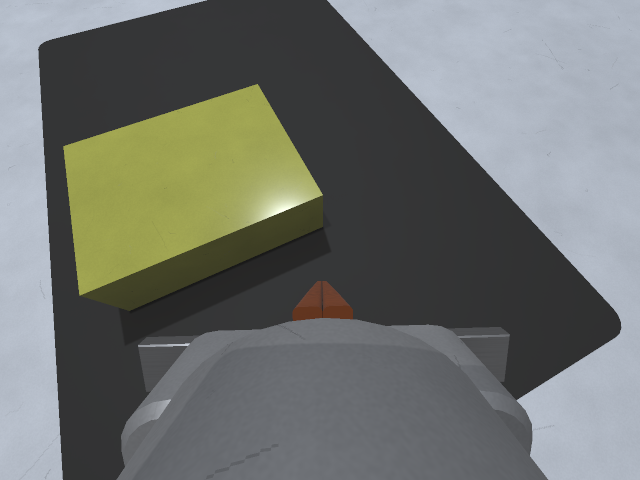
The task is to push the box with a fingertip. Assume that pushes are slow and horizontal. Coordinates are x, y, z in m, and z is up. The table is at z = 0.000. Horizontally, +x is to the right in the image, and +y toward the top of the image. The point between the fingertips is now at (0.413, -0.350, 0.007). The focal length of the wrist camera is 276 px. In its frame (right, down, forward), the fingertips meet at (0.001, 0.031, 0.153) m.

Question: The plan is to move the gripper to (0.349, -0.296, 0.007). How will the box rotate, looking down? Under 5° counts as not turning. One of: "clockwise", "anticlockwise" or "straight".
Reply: straight
